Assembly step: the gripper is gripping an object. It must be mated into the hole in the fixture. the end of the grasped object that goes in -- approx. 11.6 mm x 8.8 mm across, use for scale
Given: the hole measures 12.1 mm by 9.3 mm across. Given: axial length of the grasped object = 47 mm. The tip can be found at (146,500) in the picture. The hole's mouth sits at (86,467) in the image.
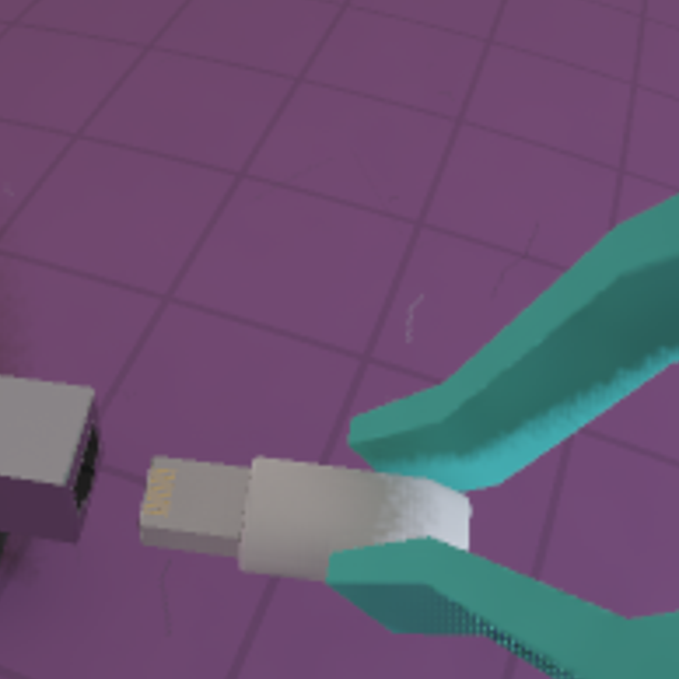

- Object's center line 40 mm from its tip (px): (414,535)
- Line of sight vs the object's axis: 82 degrees
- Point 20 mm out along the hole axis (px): (218,487)
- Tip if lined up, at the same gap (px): (148,477)
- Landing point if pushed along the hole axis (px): (84,490)

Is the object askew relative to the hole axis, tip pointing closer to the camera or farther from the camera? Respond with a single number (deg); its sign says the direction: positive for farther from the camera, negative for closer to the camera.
-1

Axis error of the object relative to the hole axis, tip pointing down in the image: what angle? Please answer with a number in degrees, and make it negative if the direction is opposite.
1

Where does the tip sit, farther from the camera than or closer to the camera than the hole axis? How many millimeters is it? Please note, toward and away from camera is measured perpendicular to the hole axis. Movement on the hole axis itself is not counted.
Unclear from this view: somewhere between 1.0 mm closer and 9.0 mm farther. A closer look or another angle would help.

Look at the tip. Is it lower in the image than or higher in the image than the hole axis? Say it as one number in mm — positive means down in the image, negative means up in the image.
3.4
